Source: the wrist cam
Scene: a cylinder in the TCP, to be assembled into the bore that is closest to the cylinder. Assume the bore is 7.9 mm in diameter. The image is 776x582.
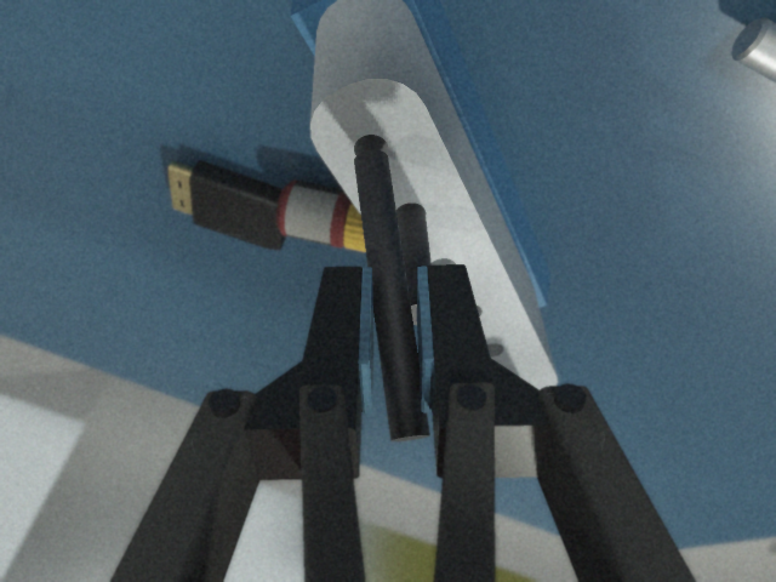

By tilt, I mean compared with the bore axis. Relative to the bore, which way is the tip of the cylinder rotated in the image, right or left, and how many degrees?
Left, 5 degrees
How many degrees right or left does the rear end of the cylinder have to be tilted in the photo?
5° left.
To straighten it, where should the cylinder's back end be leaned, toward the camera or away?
It should be leaned toward the camera.
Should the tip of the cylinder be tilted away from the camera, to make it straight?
Yes
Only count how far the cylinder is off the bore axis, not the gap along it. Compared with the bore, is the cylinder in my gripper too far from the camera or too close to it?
It's too close to the camera.
